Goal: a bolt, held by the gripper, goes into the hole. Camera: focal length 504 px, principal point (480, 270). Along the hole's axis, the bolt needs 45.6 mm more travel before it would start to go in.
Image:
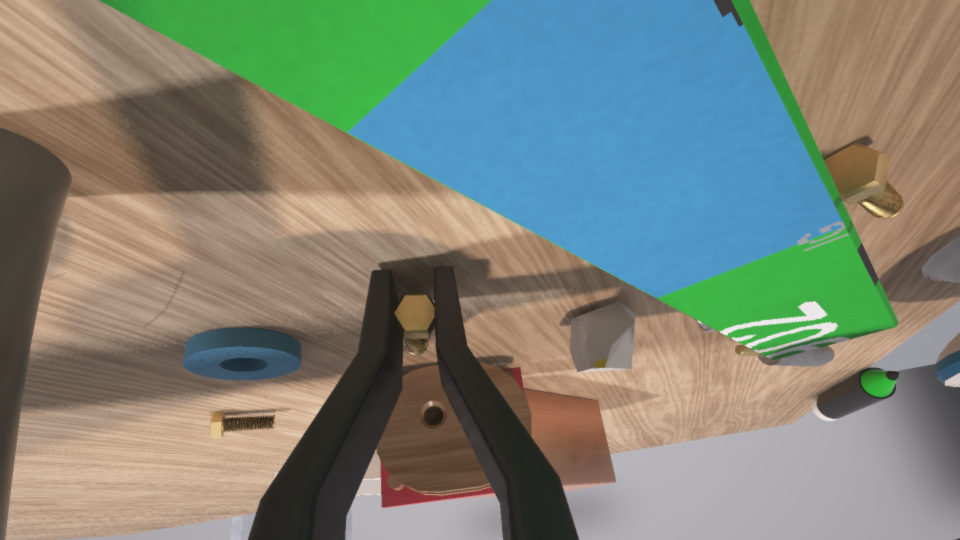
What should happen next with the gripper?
Swing the bolt's tail end 5 degrees to the left, pivoting on its tip. Shift the bolt 1.1 mm to the right and 8.9 mm toward the bottom of the picture. Then push it straight in.
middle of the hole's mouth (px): (433, 414)
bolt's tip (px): (417, 344)
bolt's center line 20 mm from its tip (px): (416, 317)
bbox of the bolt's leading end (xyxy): [406, 333, 428, 355]
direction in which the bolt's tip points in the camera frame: [-0.10, 0.43, 0.90]
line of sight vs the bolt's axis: 17 degrees
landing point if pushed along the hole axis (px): (431, 387)
